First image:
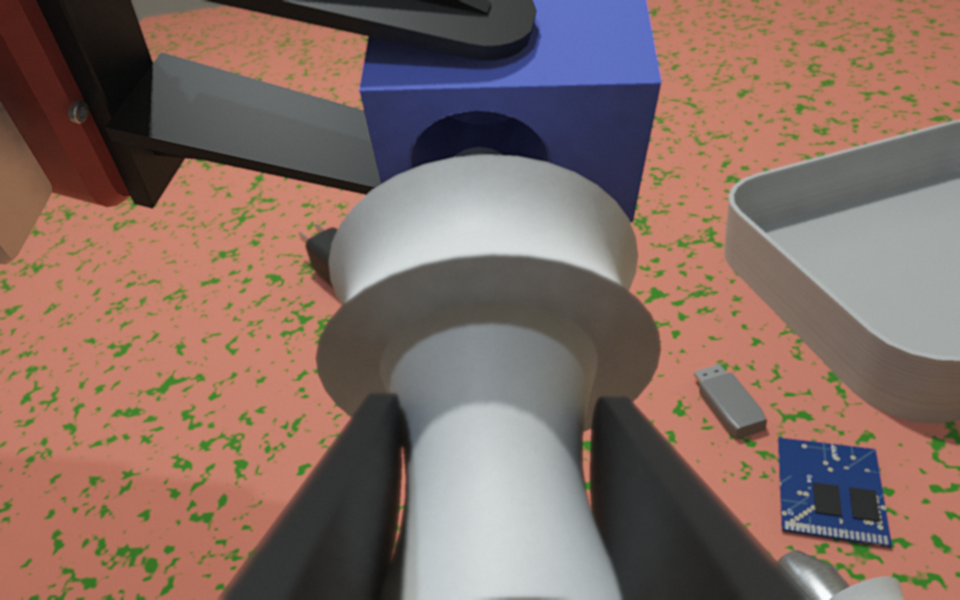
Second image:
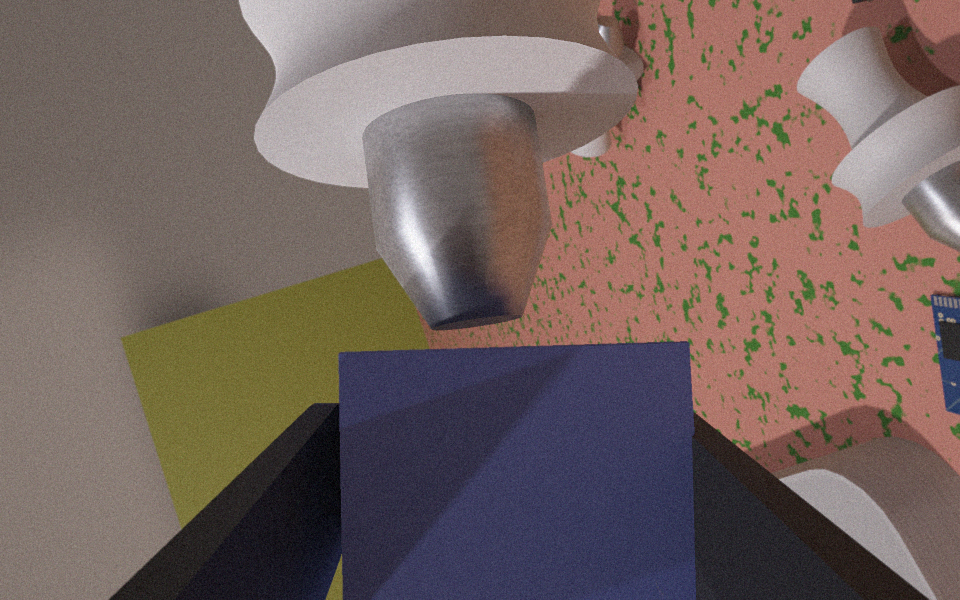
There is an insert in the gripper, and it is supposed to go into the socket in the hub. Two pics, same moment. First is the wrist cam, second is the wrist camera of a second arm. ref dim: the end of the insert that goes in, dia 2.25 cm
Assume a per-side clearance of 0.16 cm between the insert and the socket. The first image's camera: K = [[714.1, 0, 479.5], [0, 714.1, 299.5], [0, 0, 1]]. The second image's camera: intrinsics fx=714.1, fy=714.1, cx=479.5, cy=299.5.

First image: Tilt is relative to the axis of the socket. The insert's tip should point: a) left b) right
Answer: b
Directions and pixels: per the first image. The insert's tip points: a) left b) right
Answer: a
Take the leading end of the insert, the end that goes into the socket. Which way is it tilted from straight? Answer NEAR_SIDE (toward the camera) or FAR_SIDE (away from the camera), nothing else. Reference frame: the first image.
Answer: FAR_SIDE
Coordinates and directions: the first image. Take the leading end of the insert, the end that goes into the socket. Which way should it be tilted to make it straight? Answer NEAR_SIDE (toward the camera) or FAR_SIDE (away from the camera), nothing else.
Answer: NEAR_SIDE
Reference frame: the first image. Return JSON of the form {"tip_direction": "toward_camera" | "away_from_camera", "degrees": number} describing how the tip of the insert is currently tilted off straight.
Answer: {"tip_direction": "away_from_camera", "degrees": 6}
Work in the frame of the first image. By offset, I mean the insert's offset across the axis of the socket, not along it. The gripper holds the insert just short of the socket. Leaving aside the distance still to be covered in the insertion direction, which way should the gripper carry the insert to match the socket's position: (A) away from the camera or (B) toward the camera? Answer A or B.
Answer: A
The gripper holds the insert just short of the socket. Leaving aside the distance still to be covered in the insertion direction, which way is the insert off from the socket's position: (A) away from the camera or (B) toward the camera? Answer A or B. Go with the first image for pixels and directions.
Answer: B
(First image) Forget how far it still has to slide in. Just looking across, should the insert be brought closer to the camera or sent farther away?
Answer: farther away
